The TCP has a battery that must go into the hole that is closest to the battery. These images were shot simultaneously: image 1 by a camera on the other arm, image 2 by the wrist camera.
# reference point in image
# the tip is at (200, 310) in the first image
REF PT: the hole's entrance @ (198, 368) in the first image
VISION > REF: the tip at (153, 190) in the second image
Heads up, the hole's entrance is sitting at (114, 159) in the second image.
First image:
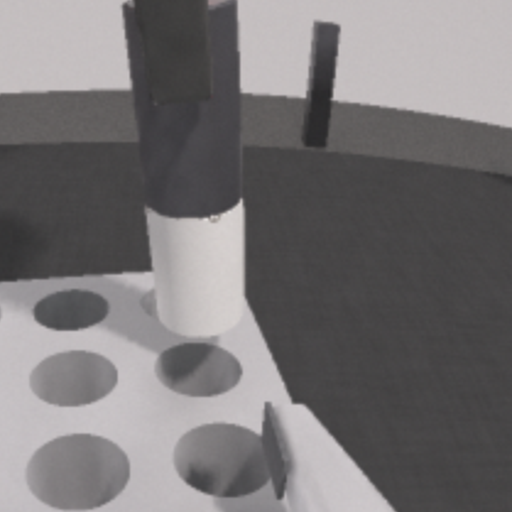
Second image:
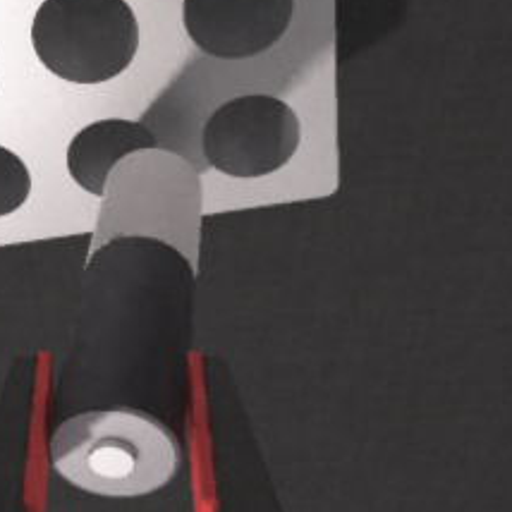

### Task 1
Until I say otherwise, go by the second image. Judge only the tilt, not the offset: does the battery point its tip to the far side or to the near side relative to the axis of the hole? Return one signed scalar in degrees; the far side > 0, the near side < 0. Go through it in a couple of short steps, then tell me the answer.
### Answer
If it were straight, the battery would be seen about 38° from end-on
It's seen about 32° from end-on
Its rear end leans 38 - 32 = 6° to the near side, so its tip points to the far side
Final answer: +6
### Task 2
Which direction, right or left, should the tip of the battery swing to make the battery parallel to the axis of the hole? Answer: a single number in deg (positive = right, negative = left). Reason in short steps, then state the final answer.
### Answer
Tip at (153, 190)
50 mm back along its center line: (124, 375)
If it were straight, that would be at (164, 399)
The difference has a component of 39.2 px left
At about 6.89 px/mm, that's 39.2 / 6.89 = 5.7 mm
Its rear end leans asin(5.7 / 50) = 7° that way, so its tip points right
Final answer: -7
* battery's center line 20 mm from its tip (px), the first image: (195, 230)
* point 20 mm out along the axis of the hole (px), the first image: (203, 287)
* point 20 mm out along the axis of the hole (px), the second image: (114, 225)
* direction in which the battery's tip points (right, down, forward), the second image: [0.11, -0.63, 0.77]
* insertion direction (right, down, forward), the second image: [0.00, -0.71, 0.71]
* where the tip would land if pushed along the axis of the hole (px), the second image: (152, 159)
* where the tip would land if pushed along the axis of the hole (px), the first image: (198, 348)
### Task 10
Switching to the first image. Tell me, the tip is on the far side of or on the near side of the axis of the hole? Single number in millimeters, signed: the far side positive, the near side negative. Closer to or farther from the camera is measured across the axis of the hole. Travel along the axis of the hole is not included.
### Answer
+7.3
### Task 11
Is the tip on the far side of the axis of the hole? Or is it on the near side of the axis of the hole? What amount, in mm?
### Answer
7.3 mm to the far side
